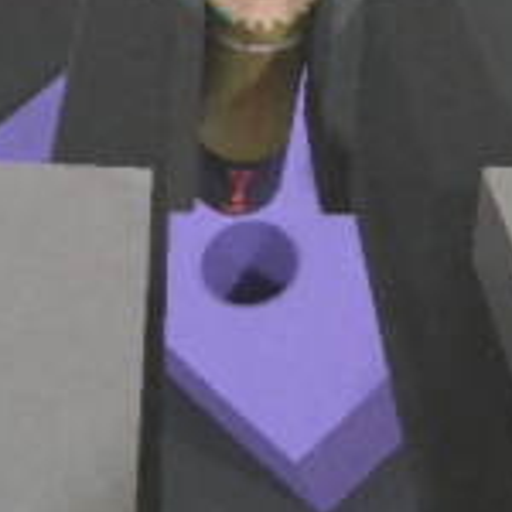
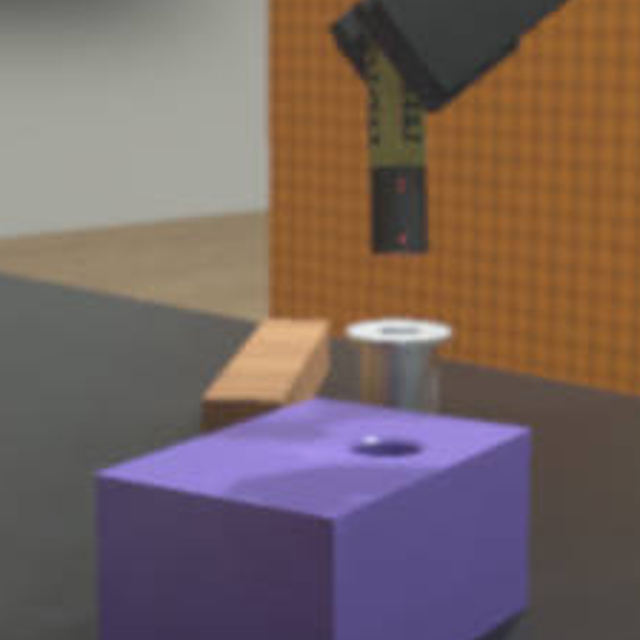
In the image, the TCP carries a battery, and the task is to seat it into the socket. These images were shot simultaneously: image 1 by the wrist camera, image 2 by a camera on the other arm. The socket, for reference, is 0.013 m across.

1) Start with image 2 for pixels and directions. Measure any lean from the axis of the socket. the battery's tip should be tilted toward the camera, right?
no
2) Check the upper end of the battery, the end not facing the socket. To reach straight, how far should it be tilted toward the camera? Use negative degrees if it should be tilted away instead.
12°
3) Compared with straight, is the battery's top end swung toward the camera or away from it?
The top end is swung away from the camera.
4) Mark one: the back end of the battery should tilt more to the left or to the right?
right
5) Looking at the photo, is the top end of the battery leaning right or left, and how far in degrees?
Left, 2°
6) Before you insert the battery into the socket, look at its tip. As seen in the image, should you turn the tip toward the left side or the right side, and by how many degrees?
The left side, 2 degrees
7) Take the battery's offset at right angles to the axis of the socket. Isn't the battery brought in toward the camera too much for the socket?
No
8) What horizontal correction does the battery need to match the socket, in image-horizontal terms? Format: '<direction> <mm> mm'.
left 2.4 mm
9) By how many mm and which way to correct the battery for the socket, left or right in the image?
2.4 mm left
